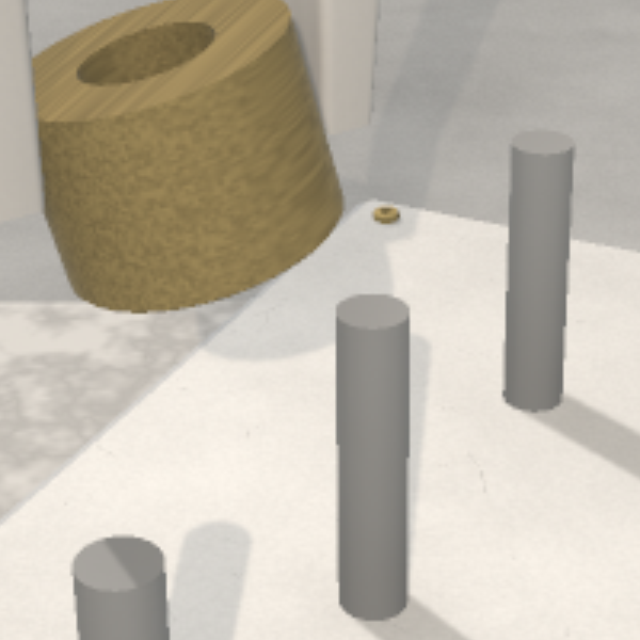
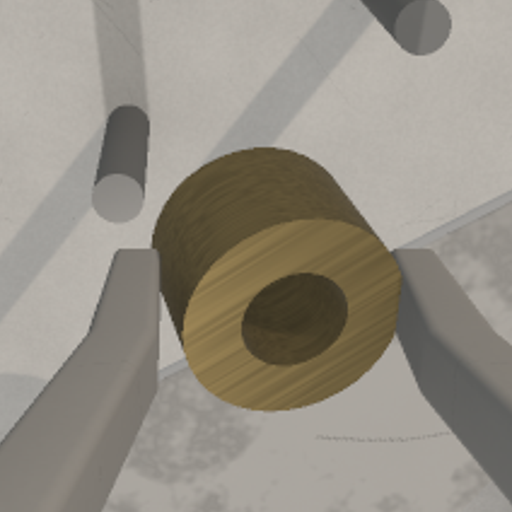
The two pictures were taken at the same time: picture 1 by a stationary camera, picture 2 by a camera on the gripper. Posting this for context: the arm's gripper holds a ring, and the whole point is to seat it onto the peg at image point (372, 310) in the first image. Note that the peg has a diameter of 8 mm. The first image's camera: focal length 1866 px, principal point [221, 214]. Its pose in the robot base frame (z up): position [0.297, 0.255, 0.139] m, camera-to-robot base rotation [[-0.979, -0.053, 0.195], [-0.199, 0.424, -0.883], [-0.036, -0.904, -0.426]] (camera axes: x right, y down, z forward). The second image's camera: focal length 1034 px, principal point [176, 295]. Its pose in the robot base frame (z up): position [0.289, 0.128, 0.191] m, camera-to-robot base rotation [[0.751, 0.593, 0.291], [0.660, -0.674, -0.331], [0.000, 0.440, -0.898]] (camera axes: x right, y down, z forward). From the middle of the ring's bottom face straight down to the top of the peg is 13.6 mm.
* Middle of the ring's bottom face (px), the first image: [206, 237]
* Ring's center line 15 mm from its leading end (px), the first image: [162, 103]
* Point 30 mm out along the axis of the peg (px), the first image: [372, 46]
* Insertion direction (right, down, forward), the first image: [0.04, 0.90, 0.43]
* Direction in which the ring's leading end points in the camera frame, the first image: [0.28, 0.87, 0.41]
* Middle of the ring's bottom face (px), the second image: [250, 240]
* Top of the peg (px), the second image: [117, 198]
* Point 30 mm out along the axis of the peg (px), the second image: [105, 284]
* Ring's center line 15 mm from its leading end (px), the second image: [282, 297]
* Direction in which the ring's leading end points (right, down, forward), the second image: [-0.21, -0.53, 0.82]
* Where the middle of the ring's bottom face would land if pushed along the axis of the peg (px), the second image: [244, 205]
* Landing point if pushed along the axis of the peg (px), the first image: [211, 356]
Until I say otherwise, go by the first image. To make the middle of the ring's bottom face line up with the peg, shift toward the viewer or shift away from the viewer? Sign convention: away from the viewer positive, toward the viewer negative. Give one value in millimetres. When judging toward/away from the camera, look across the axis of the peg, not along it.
9
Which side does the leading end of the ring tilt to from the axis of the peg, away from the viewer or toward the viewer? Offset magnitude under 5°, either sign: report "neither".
neither
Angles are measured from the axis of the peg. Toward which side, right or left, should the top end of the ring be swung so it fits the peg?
right
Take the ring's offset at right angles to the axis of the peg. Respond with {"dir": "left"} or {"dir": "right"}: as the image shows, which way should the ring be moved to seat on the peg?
{"dir": "right"}
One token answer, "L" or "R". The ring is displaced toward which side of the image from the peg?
L
